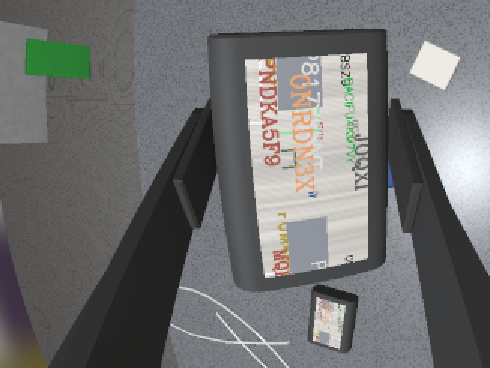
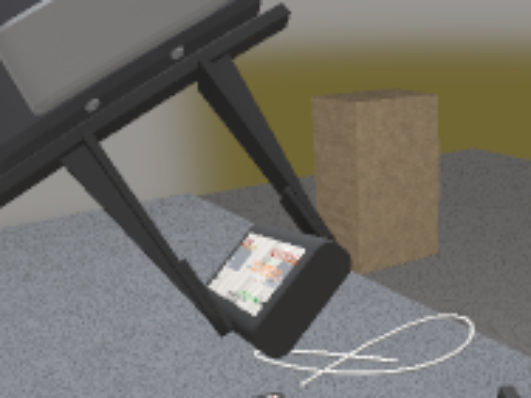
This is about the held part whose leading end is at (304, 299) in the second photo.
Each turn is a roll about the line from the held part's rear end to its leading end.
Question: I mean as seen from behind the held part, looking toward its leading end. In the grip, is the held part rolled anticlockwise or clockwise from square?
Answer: clockwise

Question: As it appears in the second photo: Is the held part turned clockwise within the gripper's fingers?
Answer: no
